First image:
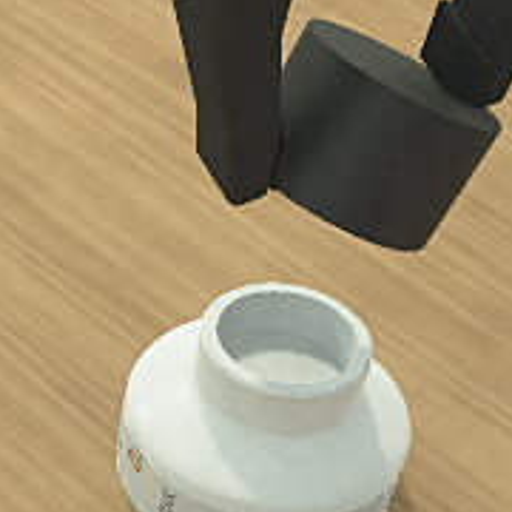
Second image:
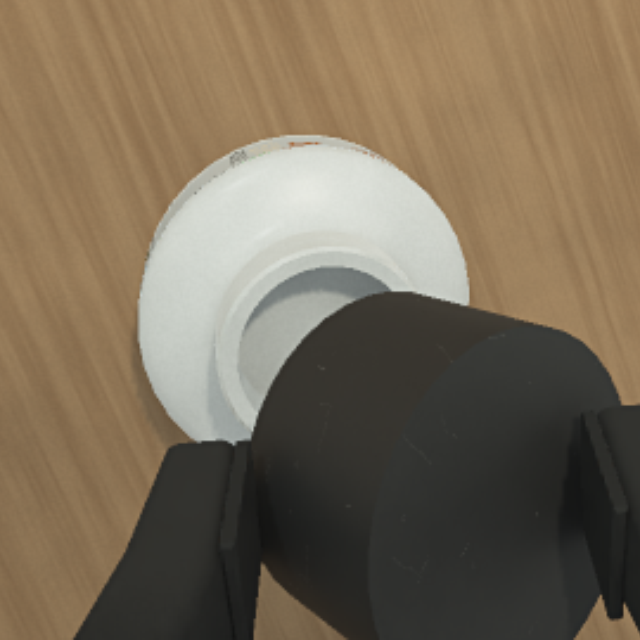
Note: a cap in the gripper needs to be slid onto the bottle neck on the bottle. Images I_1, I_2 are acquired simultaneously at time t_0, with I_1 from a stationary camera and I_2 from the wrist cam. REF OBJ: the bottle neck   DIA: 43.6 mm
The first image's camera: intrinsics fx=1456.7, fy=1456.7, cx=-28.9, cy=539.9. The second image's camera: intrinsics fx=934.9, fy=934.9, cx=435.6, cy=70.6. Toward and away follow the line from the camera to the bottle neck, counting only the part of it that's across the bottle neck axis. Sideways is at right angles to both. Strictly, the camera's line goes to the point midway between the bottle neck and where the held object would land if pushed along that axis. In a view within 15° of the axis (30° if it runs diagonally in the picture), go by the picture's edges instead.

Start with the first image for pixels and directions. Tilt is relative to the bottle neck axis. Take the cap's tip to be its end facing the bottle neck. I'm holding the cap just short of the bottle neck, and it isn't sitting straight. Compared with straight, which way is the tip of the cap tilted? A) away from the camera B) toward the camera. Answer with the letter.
B
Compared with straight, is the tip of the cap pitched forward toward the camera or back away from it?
The tip is pitched forward toward the camera.
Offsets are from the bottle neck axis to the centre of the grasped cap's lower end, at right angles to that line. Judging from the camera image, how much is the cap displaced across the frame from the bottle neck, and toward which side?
1.5 mm toward the right
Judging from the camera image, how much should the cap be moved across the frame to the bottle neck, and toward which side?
1.5 mm toward the left
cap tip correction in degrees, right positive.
16.6
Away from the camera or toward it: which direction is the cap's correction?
Toward the camera.
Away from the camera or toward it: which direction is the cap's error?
Away from the camera.
